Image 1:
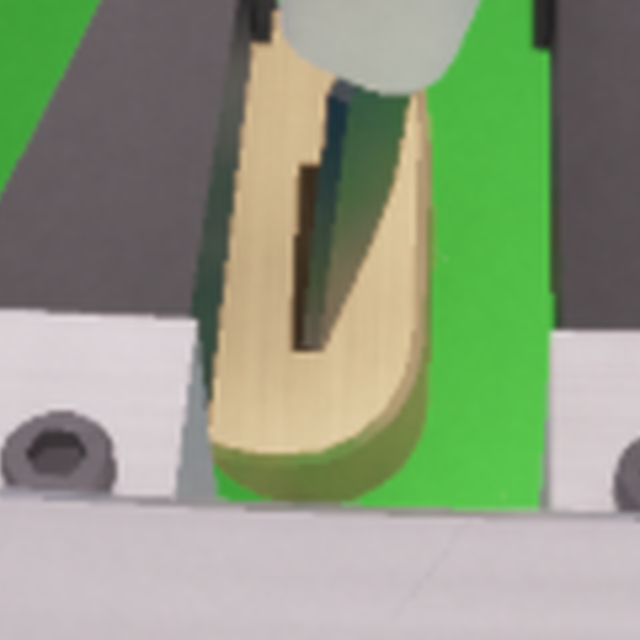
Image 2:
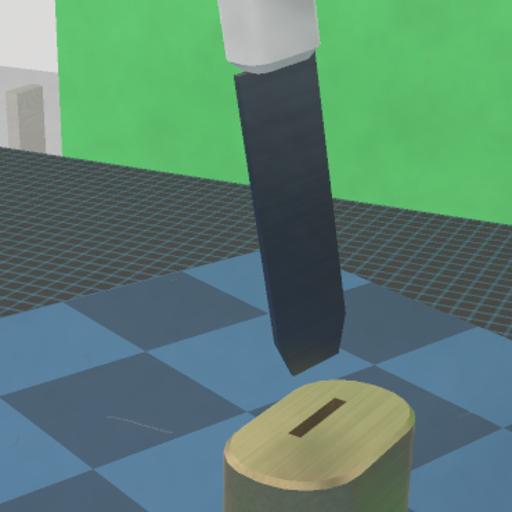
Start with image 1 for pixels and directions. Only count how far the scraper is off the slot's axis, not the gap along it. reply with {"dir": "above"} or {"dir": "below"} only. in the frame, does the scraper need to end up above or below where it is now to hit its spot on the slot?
{"dir": "above"}
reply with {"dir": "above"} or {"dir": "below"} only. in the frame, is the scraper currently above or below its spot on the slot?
{"dir": "below"}
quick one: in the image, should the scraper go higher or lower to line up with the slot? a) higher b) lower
a
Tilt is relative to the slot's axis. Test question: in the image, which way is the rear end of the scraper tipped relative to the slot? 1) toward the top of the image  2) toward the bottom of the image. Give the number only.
1
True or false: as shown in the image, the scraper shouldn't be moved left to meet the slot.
False
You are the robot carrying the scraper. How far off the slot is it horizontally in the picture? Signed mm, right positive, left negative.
+4 mm
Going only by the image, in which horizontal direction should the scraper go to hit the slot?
Leftward
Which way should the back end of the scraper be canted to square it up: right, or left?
It should be canted left.
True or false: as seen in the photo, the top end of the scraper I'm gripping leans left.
False
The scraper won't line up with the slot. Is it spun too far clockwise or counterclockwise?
It's spun 20.9° too far clockwise.
